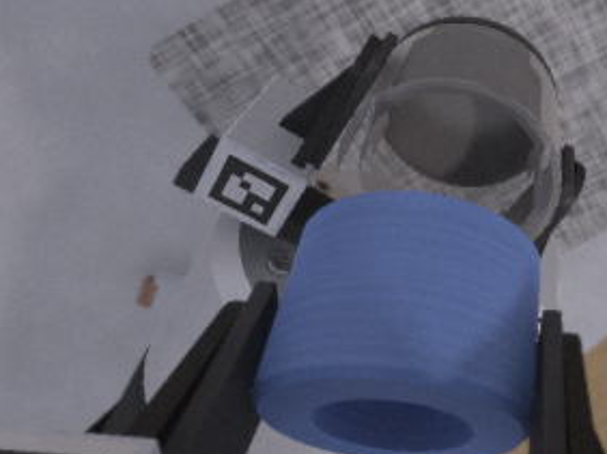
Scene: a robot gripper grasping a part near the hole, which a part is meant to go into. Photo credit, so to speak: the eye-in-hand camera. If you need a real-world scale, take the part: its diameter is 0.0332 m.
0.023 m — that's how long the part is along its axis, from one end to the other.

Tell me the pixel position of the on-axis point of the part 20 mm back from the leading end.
[397, 403]
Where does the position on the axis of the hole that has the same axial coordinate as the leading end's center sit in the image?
[425, 284]
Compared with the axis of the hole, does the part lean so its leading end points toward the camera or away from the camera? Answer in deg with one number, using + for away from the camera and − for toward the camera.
-20
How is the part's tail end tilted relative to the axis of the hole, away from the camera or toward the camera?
away
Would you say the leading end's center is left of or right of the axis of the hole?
left
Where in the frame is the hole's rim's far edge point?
[432, 253]
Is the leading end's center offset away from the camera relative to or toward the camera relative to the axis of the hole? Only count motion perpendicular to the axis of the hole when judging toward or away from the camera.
toward
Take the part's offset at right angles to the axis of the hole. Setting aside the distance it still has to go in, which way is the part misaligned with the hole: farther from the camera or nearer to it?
Nearer
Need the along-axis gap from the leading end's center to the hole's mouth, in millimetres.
28 mm
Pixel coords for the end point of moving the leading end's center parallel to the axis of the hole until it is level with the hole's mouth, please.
[447, 161]
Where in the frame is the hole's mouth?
[449, 182]
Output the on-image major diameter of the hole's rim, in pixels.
186 px
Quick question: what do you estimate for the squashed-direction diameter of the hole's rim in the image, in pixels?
155 px
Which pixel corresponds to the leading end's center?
[423, 261]
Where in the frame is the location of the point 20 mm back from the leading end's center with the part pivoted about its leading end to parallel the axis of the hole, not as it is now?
[396, 372]
